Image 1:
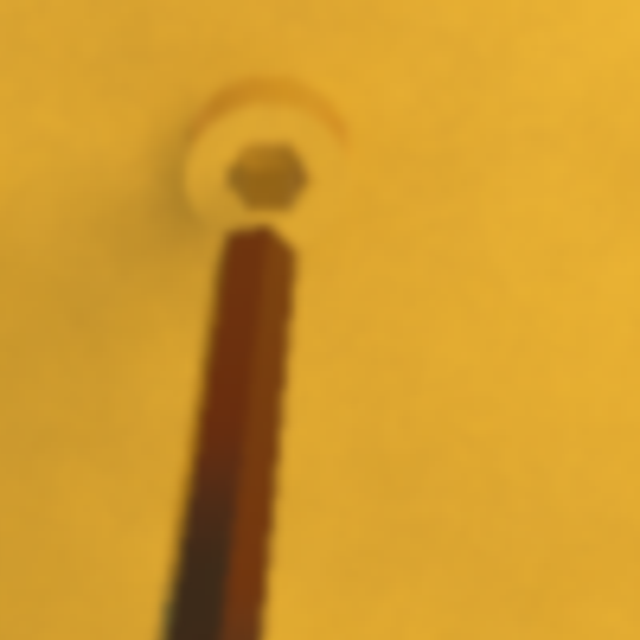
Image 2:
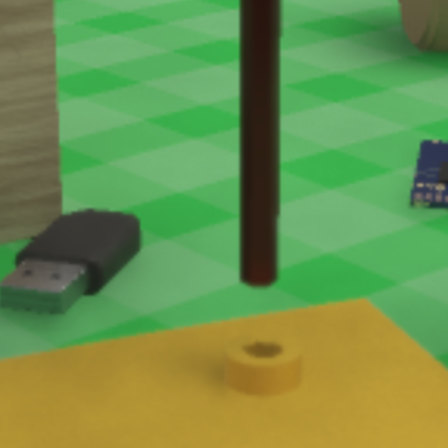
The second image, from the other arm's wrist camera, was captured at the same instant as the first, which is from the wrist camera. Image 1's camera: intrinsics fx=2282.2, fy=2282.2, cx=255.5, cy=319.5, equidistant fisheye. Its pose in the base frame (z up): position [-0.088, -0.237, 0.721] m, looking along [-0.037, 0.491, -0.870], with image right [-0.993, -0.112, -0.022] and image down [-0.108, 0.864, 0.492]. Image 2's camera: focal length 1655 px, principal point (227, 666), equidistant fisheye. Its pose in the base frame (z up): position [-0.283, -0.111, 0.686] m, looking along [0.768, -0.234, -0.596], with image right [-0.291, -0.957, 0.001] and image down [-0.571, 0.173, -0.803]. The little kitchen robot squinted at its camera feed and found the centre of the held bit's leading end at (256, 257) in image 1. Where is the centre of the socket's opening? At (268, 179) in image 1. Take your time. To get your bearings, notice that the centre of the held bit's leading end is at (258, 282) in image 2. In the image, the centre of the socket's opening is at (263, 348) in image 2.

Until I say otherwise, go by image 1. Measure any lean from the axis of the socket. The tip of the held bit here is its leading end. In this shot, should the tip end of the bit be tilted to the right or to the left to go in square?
It should be tilted to the left.
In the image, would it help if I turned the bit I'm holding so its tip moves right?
No
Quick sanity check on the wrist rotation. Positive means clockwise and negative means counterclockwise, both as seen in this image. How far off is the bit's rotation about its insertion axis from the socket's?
-14°
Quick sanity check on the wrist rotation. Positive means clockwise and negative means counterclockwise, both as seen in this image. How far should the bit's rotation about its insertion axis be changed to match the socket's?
14°
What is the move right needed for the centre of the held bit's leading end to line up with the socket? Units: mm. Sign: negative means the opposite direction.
0.5
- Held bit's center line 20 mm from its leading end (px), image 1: (235, 432)
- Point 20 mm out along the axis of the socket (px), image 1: (262, 336)
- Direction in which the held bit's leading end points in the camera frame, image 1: [0.06, -0.48, 0.87]
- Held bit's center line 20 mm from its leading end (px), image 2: (259, 136)
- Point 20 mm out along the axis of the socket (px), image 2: (265, 209)
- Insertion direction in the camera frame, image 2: [0.00, 0.80, 0.60]
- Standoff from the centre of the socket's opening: 9.6 mm
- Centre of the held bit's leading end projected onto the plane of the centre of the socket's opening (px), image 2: (258, 347)
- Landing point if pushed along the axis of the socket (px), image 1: (259, 186)
